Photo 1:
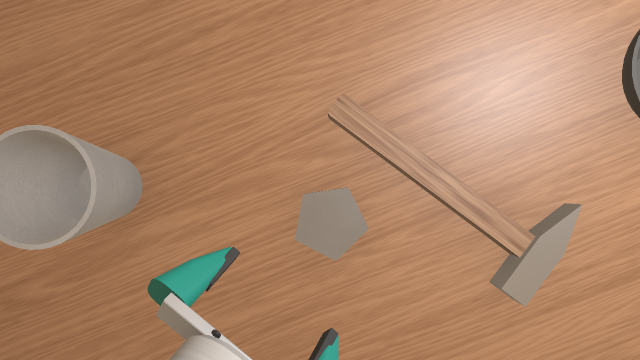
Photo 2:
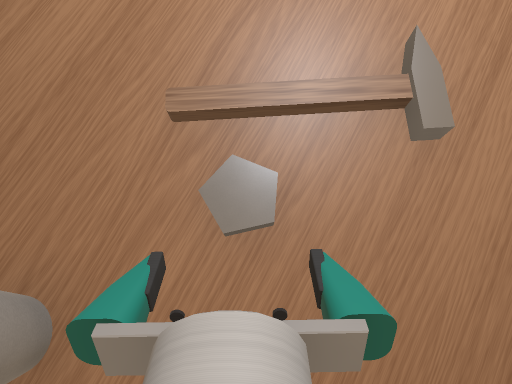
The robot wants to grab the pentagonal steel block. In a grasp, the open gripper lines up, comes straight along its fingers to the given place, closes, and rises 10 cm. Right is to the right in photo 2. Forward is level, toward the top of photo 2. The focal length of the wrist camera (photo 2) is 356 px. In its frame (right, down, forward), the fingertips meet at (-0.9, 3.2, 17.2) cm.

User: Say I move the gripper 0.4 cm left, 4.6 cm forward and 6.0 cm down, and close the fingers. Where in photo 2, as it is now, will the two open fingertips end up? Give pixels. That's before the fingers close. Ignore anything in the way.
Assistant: (186, 198) and (288, 196)

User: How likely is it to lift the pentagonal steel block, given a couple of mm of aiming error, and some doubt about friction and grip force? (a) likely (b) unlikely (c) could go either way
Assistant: c
